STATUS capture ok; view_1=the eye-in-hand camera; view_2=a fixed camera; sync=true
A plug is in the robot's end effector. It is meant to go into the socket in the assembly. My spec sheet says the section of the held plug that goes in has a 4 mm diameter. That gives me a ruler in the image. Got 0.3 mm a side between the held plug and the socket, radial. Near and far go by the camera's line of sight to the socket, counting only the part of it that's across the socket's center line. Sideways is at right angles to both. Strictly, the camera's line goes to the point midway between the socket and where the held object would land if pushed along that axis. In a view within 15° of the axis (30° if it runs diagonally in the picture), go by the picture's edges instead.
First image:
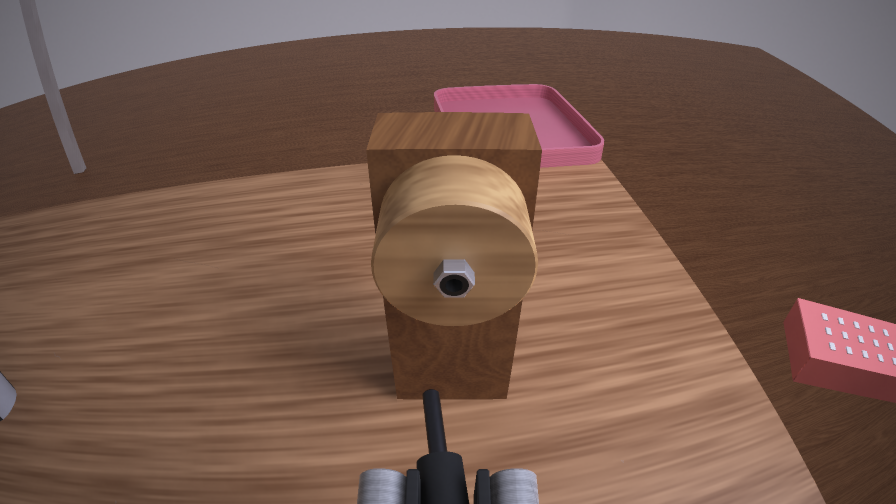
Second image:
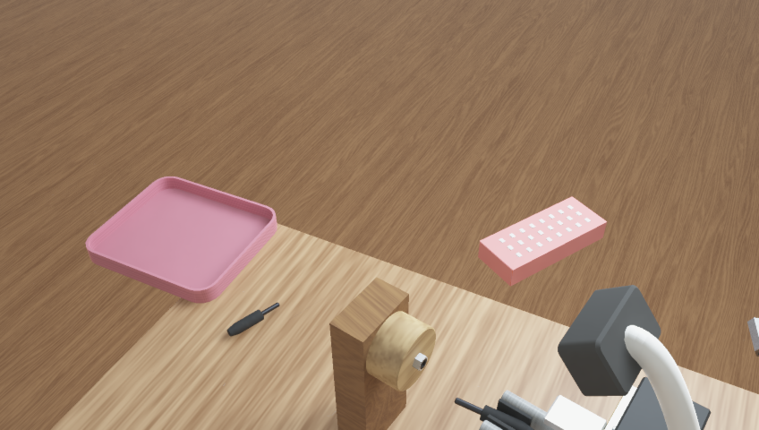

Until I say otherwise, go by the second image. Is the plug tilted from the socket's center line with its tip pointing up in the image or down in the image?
Down
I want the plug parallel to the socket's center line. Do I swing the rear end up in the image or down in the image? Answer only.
Down
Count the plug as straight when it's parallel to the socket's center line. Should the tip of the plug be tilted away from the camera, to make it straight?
Yes
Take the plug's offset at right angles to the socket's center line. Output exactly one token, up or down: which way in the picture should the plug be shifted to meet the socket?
up
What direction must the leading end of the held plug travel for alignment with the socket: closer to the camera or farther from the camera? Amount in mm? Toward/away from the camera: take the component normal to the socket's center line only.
Closer, 4 mm
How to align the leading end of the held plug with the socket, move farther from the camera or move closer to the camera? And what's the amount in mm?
Closer, 4 mm
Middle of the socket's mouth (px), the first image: [454, 285]
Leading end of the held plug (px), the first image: [430, 392]
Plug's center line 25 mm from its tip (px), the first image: [443, 491]
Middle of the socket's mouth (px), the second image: [423, 363]
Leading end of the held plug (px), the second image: [455, 400]
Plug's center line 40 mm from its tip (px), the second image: [517, 428]
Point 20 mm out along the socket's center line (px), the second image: [451, 379]
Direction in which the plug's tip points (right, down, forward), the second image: [-0.87, -0.32, 0.37]
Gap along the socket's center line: 27 mm
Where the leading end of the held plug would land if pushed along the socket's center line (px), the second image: [418, 378]
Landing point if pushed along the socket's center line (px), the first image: [433, 308]
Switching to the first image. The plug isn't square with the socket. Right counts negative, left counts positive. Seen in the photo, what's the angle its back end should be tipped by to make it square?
7°
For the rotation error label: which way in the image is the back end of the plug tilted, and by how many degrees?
Right, 7°
